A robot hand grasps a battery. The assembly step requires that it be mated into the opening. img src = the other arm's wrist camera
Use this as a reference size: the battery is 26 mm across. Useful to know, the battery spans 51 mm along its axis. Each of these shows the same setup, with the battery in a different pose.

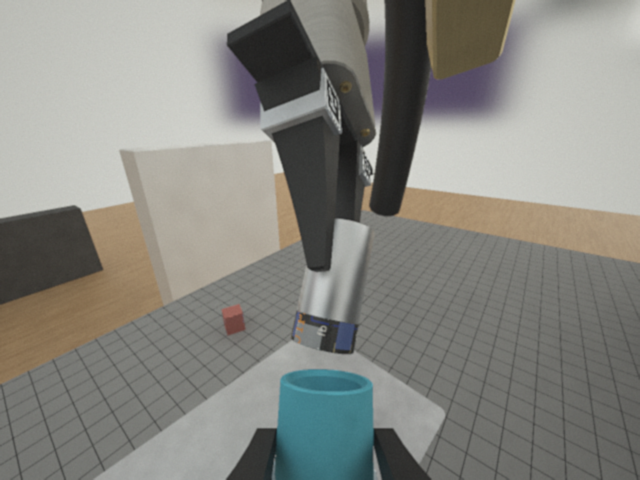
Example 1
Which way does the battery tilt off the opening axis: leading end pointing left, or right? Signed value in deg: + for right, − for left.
-10

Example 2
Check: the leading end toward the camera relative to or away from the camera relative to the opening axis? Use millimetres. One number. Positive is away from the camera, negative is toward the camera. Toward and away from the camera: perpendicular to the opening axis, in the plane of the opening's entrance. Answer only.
4.2

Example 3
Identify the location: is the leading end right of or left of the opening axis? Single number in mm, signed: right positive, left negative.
-2.1
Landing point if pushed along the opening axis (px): (320, 376)

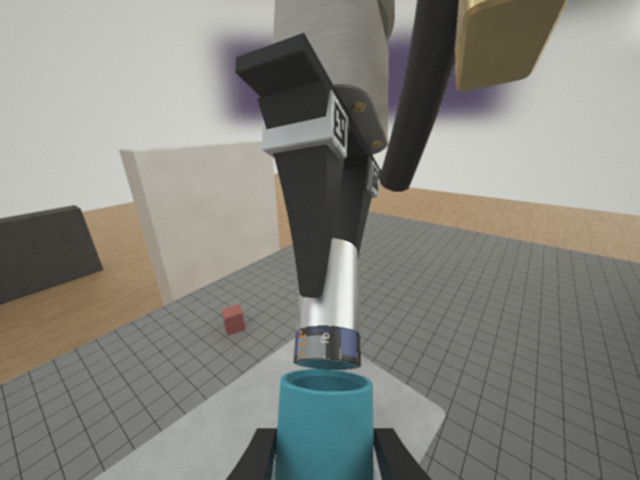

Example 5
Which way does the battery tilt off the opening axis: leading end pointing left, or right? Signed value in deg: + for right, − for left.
0

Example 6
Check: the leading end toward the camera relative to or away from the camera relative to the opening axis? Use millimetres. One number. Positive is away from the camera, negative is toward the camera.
-0.1

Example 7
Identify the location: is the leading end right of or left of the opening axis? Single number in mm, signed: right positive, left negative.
0.2
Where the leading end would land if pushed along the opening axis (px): (326, 379)

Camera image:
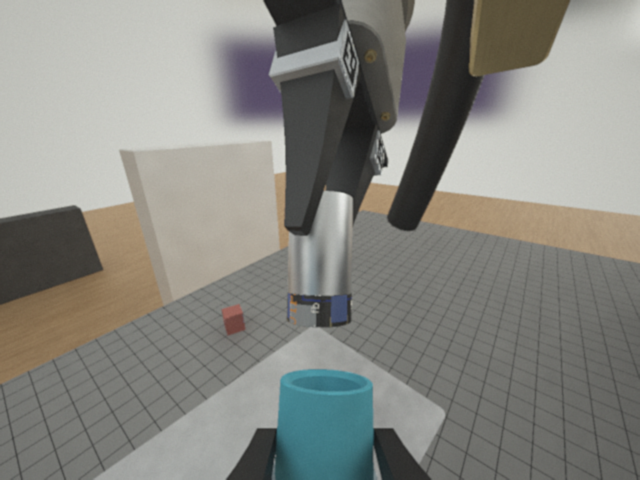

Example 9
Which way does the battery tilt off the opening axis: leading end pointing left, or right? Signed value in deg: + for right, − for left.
1

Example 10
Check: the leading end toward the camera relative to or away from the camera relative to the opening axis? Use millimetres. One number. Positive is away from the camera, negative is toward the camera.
1.5

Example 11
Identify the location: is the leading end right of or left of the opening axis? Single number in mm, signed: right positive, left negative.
-3.5
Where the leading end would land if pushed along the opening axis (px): (317, 377)

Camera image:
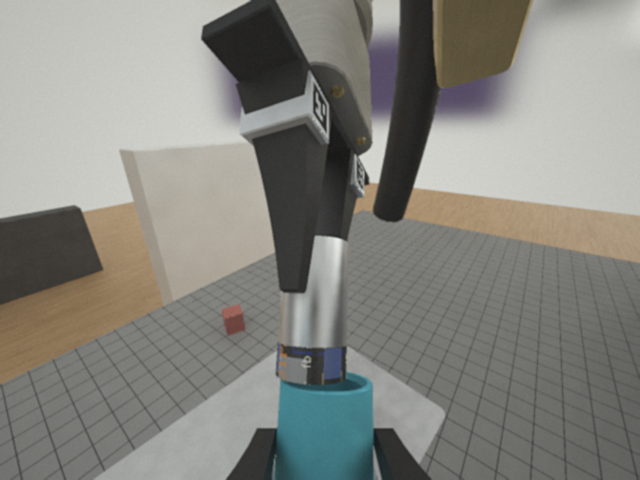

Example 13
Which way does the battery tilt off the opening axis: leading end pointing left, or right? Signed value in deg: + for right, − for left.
0

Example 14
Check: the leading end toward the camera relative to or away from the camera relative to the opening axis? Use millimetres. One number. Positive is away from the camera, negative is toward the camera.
-3.7

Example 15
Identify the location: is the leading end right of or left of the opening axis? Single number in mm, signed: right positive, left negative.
-5.8
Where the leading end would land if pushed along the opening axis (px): (310, 380)

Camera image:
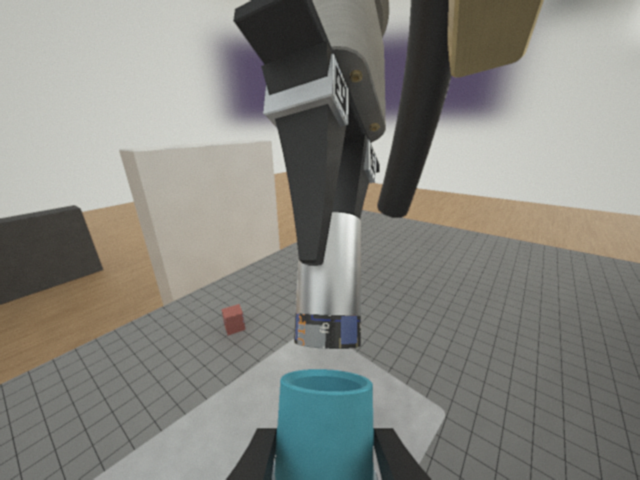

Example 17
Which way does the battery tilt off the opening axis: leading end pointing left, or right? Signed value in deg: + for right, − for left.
0

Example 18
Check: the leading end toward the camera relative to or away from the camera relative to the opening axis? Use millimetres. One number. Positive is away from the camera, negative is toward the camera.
0.0

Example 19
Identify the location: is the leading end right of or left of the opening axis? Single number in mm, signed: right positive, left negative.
0.0
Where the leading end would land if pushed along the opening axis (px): (326, 379)

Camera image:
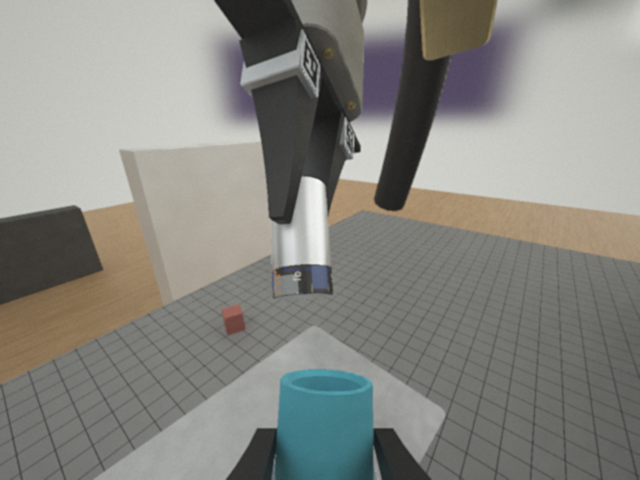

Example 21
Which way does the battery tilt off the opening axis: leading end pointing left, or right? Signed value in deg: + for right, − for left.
6

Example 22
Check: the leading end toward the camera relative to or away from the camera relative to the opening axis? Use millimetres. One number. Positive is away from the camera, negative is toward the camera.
5.2

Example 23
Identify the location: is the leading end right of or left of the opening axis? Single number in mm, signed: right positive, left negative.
-10.3
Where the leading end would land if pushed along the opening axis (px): (299, 374)

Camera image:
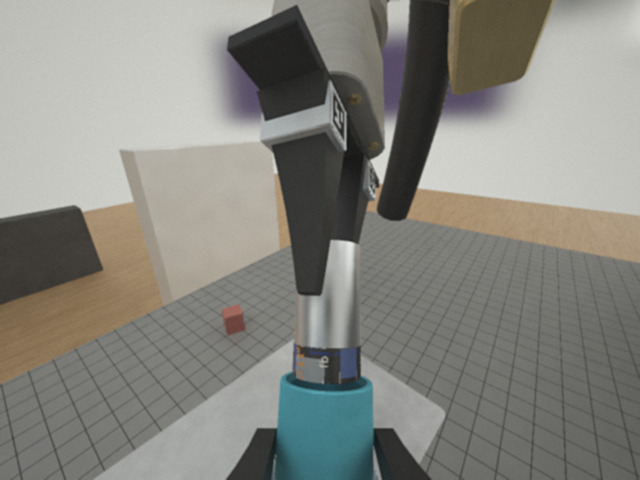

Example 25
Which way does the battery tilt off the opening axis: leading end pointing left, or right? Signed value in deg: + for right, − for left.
0

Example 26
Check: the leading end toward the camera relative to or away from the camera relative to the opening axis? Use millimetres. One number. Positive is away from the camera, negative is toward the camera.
0.1

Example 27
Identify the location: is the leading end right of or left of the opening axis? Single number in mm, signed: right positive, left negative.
0.0
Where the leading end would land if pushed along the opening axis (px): (326, 379)

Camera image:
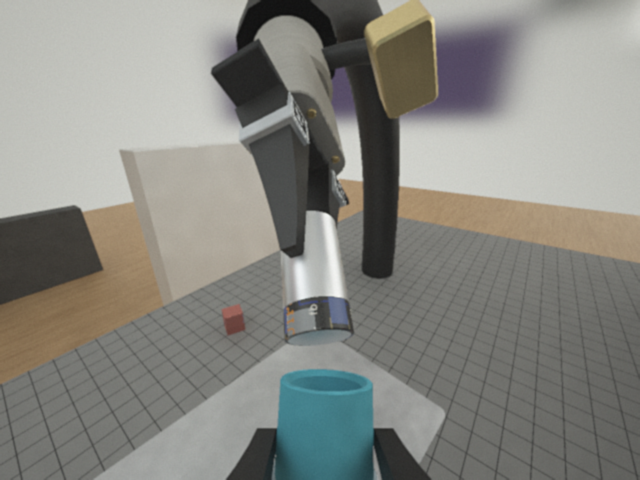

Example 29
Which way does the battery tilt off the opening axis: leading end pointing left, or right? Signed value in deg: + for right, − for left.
9

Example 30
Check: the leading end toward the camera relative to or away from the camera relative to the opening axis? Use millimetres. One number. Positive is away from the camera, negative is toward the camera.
-6.2

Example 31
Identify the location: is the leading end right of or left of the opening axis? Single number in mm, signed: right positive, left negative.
-2.8
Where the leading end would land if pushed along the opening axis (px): (318, 383)
